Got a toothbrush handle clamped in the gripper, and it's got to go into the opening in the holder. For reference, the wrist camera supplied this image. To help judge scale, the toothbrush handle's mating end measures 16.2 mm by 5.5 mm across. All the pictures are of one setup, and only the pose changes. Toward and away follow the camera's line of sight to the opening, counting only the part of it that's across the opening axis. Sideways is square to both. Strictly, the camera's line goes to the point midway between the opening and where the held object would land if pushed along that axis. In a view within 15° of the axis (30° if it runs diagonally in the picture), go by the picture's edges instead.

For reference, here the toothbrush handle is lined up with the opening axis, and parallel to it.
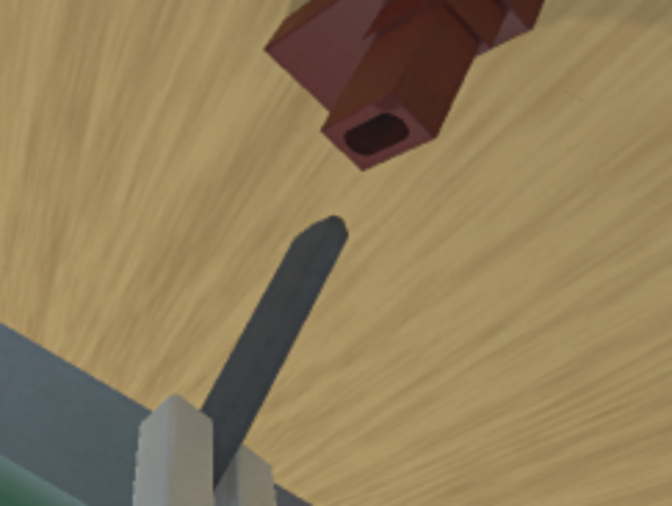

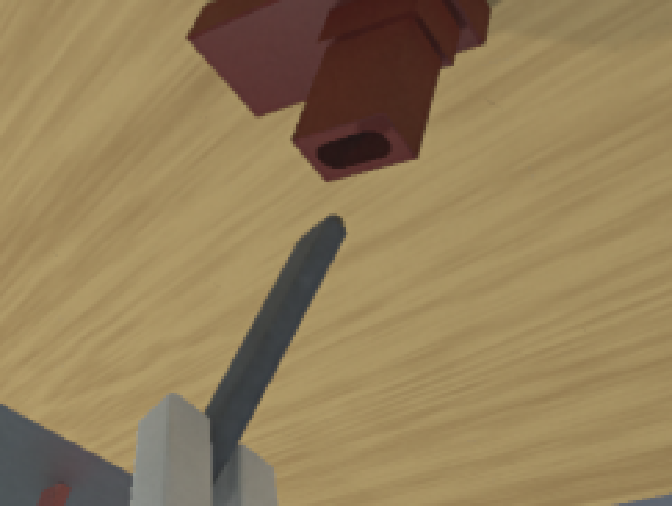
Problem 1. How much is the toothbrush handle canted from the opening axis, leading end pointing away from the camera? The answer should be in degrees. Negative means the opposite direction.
-3

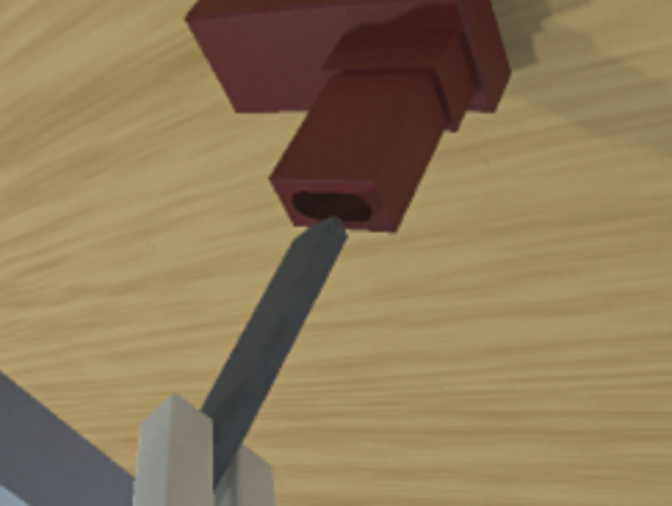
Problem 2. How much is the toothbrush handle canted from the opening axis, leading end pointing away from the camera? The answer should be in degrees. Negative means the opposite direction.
0

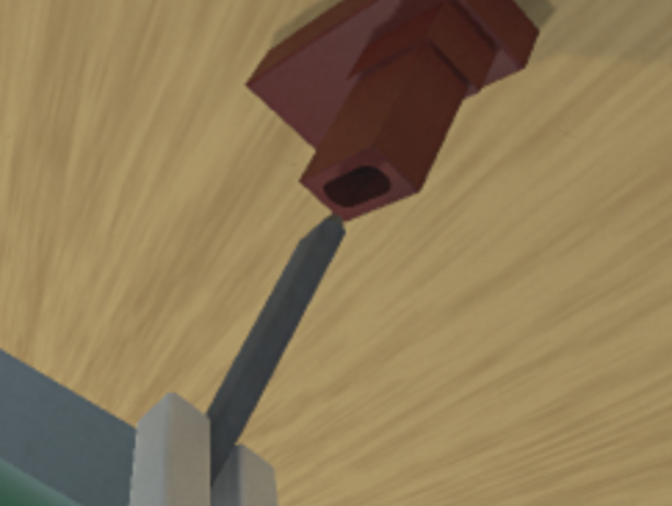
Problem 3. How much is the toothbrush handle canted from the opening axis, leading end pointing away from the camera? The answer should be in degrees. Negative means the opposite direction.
0

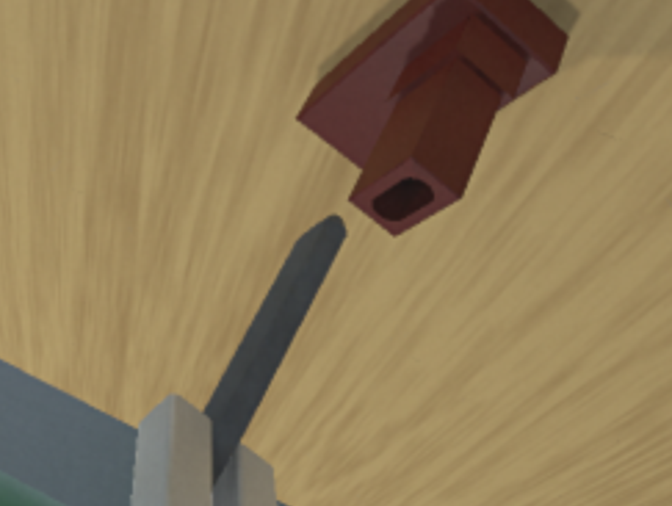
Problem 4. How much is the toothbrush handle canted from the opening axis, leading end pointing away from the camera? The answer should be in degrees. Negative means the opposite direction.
0

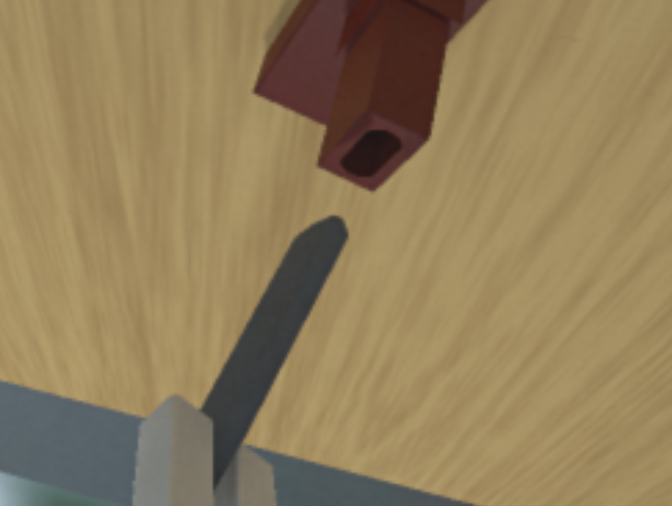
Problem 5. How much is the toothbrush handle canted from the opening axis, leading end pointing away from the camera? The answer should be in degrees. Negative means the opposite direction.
4

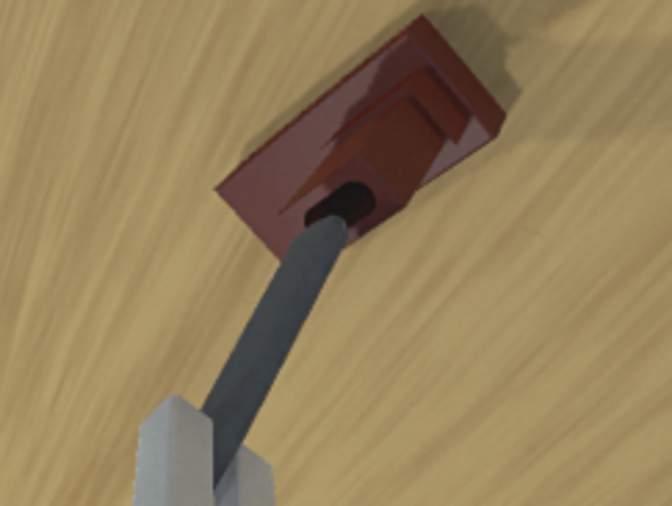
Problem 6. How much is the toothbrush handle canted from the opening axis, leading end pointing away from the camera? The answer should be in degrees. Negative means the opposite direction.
-20

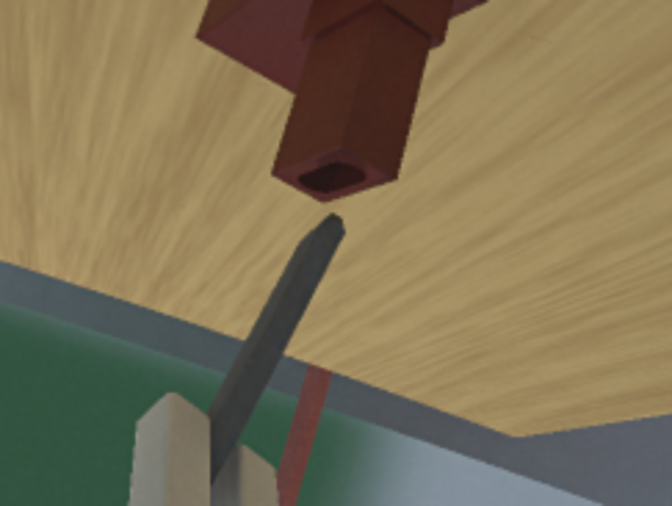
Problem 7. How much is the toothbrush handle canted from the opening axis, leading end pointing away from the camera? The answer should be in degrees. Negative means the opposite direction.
13
